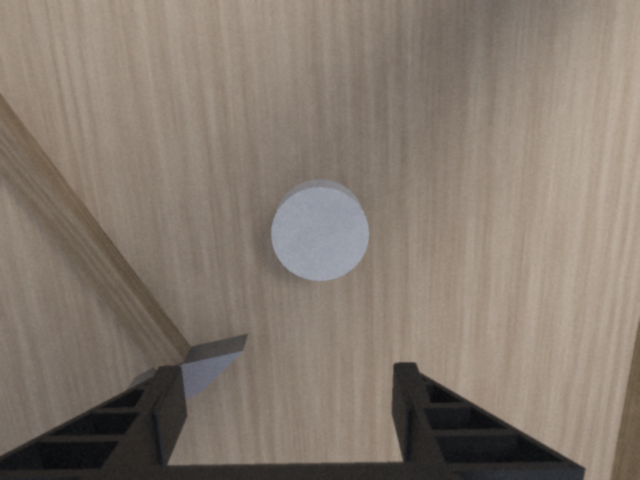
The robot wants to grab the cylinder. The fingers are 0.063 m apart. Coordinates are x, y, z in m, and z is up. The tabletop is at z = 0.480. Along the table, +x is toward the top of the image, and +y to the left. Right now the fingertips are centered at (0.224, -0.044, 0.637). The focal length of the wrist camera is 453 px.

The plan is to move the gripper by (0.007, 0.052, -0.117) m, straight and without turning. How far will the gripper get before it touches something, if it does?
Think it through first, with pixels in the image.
Path of the gripper's tip: (288, 390) to (206, 249)
Height above the table: 0.157 m to 0.039 m
Nothing is in the way.
Answer: All the way

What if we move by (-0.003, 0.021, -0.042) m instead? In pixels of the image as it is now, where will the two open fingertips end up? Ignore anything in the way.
(161, 332) and (321, 329)
